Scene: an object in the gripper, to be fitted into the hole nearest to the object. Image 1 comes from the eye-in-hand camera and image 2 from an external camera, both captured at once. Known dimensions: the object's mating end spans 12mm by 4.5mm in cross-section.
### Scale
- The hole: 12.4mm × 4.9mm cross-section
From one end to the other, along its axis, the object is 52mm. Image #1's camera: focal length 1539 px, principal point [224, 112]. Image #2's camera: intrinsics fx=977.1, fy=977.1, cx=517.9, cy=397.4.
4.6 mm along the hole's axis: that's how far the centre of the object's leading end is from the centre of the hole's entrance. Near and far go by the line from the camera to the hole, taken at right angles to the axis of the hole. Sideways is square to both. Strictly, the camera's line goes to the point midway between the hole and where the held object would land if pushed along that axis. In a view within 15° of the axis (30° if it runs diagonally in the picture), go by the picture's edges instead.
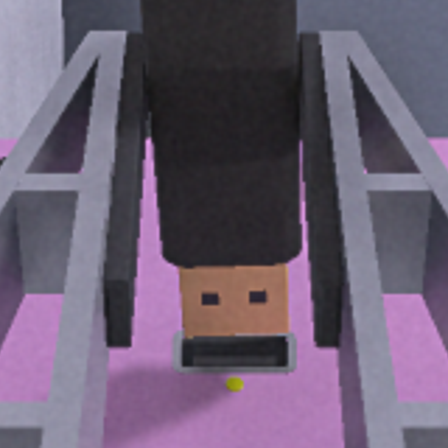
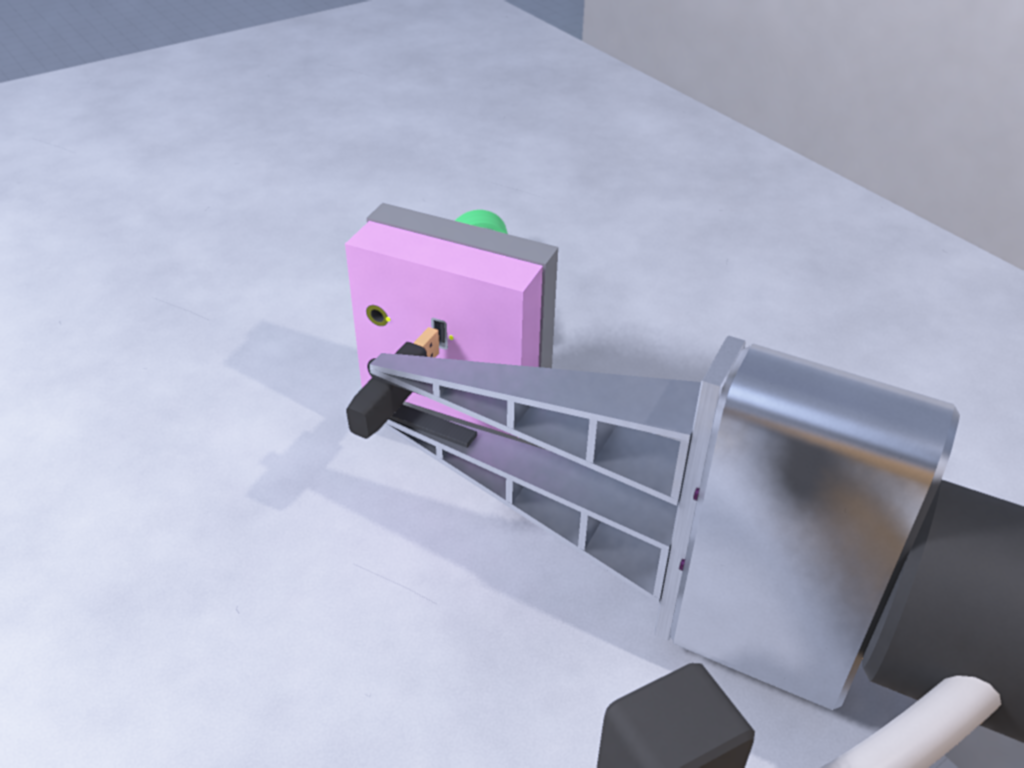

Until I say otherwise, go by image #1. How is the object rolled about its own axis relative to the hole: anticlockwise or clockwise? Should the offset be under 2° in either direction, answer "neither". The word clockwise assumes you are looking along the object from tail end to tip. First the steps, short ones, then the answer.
Across its tip, its midline runs from [183, 325] to [289, 321]
Matched to the hole, that would run from [183, 325] to [289, 321]
So it's rolled about 0°
Answer: neither
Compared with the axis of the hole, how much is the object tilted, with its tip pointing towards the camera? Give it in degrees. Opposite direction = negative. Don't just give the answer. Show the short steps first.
Tip at [236, 323]
30 mm back along its center line: [224, 102]
If it were straight, that would be at [237, 115]
The difference has a component of 14.1 px further from the camera
At about 5.95 px/mm, that's 14.1 / 5.95 = 2.4 mm
Its tail end leans asin(2.4 / 30) = 5° that way, so its tip points nearer to the camera
Answer: 5
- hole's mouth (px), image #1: [234, 351]
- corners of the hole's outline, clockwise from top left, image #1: [181, 335], [287, 335], [288, 367], [180, 367]
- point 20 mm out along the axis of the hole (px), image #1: [235, 222]
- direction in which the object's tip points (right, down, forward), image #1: [0.05, 0.84, 0.55]
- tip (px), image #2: [434, 340]
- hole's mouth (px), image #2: [439, 333]
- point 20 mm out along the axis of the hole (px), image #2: [415, 363]
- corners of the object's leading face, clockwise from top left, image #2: [428, 326], [438, 329], [440, 353], [430, 349]
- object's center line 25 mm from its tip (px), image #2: [398, 378]
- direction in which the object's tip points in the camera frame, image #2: [0.47, -0.61, 0.63]
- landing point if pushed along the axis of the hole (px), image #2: [439, 333]
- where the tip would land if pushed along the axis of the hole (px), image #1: [236, 351]
